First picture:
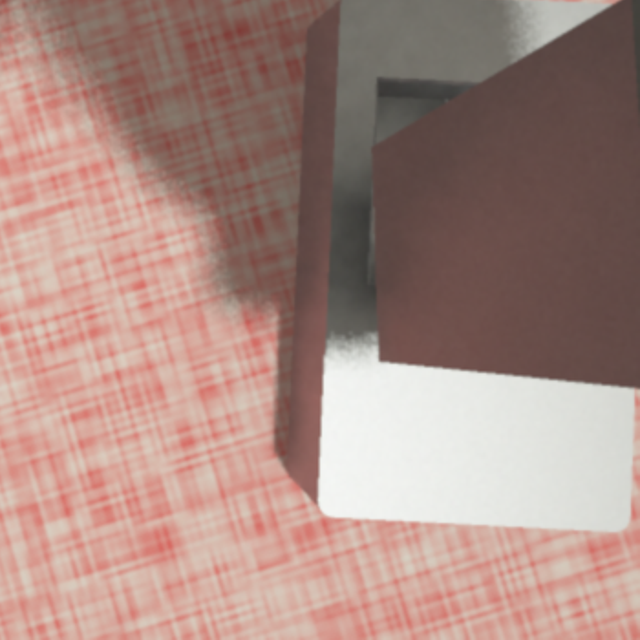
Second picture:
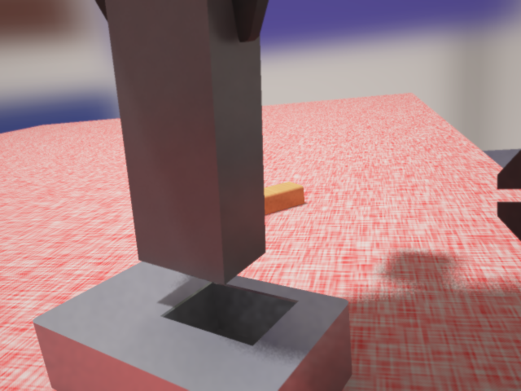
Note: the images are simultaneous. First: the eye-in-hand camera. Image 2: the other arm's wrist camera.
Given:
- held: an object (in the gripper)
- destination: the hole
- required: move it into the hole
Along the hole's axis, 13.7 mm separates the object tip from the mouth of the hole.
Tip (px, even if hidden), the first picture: (448, 253)
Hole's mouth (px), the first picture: (446, 184)
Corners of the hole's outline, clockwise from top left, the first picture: (379, 80), (521, 87), (513, 289), (370, 281)
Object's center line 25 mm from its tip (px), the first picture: (511, 241)
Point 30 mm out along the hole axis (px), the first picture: (519, 174)
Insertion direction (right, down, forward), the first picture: [0.00, 0.03, 1.00]
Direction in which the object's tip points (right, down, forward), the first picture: [0.01, 0.12, 0.99]
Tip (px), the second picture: (203, 258)
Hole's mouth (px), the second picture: (229, 308)
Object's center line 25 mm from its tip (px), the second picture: (197, 187)
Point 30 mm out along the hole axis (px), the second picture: (216, 220)
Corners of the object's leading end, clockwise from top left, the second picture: (142, 262), (186, 237), (262, 255), (223, 285)
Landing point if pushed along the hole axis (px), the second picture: (208, 295)
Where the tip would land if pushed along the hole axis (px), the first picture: (420, 252)
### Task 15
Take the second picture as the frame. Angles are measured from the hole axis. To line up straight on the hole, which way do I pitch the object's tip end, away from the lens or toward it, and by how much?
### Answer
Toward the lens, 3°
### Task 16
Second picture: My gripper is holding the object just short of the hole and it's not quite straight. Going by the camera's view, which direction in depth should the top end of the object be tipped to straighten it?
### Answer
Away from the camera
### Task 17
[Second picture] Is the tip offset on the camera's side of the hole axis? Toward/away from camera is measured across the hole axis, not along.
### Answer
No
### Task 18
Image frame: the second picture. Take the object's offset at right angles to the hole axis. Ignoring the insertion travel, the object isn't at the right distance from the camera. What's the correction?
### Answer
Bring it closer to the camera.
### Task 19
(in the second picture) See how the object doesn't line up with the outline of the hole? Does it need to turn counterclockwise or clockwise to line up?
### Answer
clockwise
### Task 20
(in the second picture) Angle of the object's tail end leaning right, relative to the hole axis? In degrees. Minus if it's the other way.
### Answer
4
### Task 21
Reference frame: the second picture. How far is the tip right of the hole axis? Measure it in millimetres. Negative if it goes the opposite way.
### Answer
-6.1
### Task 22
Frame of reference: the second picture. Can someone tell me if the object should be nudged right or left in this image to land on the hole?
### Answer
It should be nudged right.
